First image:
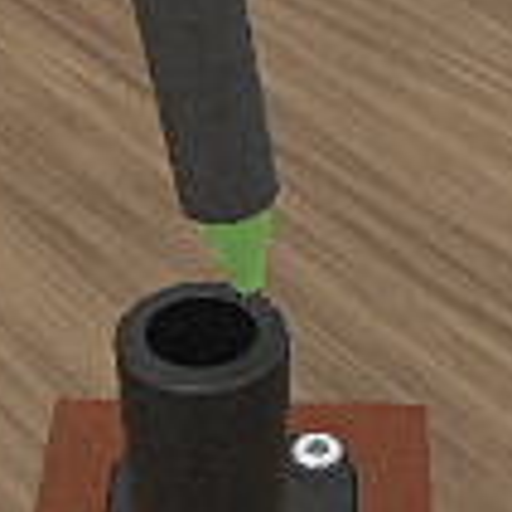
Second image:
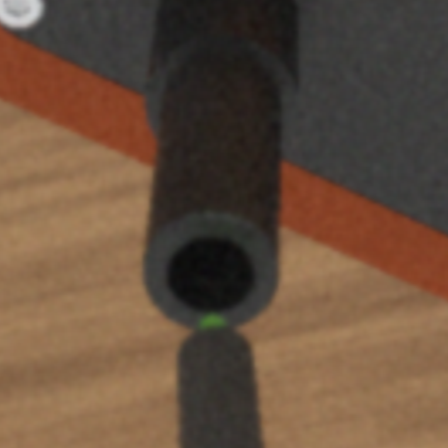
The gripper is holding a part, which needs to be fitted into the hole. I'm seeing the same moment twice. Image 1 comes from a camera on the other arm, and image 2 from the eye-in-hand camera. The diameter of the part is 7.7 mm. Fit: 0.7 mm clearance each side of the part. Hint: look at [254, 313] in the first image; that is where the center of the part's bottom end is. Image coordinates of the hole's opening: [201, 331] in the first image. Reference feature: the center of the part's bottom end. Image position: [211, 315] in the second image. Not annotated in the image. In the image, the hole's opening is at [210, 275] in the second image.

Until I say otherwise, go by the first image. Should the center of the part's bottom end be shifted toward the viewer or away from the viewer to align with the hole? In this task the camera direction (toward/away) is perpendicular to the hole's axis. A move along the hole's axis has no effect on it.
toward

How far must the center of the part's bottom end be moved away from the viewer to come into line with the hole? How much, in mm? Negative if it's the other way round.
-1.9

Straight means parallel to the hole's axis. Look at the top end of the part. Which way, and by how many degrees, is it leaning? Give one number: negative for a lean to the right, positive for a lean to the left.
+8.9°
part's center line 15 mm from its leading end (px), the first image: [220, 152]
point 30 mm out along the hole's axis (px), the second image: [199, 441]
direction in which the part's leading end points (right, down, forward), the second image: [-0.12, -0.30, 0.95]
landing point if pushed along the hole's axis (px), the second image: [211, 314]
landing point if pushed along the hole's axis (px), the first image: [254, 315]
